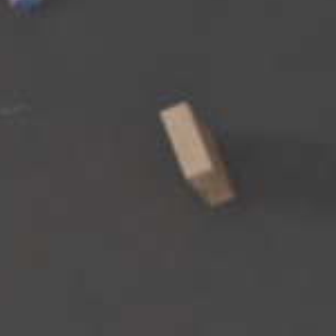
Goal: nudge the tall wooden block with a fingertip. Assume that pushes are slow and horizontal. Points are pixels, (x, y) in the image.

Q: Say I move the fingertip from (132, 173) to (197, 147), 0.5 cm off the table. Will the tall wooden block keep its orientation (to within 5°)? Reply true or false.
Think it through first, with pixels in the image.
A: In the image, it goes mostly right.
The center of mass is at (199, 156). Projected to the push's height, it's at (209, 169).
The push's line passes above the center of mass.
Pushing right, above the center of mass, turns it clockwise.
Answer: false
